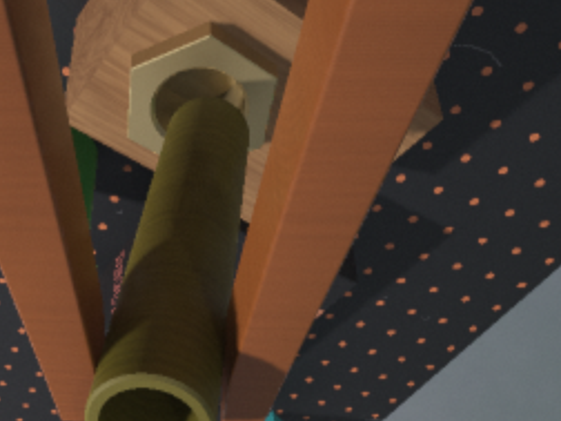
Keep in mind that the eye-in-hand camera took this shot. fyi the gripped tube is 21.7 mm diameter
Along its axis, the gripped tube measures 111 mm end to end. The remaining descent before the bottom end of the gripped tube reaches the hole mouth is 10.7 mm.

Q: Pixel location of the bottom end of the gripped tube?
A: (208, 137)
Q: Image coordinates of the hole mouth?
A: (199, 110)
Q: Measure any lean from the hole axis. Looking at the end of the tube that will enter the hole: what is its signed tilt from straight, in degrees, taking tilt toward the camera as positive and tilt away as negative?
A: -14.8°
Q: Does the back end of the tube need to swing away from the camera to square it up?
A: Yes
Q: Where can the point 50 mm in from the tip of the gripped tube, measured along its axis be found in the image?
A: (188, 235)
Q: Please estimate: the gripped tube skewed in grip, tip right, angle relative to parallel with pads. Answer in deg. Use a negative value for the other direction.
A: 6.0
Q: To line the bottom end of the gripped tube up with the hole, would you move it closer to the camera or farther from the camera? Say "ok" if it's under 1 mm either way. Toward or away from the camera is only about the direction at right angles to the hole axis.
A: ok
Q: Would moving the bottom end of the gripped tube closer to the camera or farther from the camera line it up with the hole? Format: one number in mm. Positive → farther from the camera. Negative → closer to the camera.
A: 0
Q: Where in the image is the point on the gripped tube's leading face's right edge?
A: (249, 137)
